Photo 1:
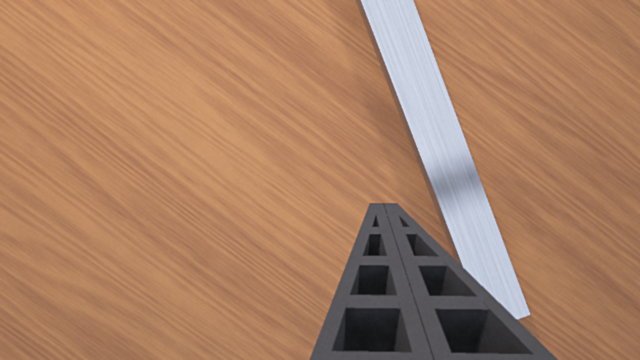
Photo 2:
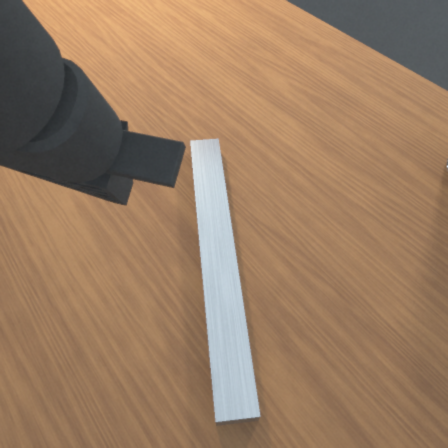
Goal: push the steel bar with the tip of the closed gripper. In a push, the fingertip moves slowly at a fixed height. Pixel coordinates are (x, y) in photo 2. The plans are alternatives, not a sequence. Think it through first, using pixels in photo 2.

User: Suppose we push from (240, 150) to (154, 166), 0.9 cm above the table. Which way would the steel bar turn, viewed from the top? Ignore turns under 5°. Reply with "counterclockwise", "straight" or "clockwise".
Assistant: Center of mass: (217, 251)
Looking along the push, its line passes 10.7 cm right of the center of mass.
Pushing on the right turns it counterclockwise.
Answer: counterclockwise

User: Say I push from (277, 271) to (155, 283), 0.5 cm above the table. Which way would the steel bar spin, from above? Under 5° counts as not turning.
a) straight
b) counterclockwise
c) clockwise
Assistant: Center of mass: (217, 251)
Looking along the push, its line passes 2.3 cm left of the center of mass.
Pushing on the left turns it clockwise.
Answer: c

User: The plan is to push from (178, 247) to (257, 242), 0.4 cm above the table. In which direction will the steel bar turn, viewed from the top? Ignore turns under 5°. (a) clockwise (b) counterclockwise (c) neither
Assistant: Center of mass: (217, 251)
Looking along the push, its line passes 0.8 cm left of the center of mass.
Pushing on the left turns it clockwise.
Answer: a

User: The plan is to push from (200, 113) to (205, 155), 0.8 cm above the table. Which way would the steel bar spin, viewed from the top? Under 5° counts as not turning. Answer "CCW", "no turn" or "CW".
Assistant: Center of mass: (217, 251)
The line of the push goes through the center of mass.
That leaves almost no lever to turn it.
Answer: no turn

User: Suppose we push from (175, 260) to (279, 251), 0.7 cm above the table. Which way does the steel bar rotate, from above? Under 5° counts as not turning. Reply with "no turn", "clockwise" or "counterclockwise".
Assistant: Center of mass: (217, 251)
Looking along the push, its line passes 0.5 cm right of the center of mass.
Pushing on the right turns it counterclockwise.
Answer: counterclockwise

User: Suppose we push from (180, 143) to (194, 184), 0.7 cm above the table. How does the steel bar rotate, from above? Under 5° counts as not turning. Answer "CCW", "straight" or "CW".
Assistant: Center of mass: (217, 251)
The line of the push goes through the center of mass.
That leaves almost no lever to turn it.
Answer: straight

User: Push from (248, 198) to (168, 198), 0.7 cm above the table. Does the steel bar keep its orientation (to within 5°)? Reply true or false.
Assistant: Center of mass: (217, 251)
Looking along the push, its line passes 5.7 cm right of the center of mass.
Pushing on the right turns it counterclockwise.
Answer: false
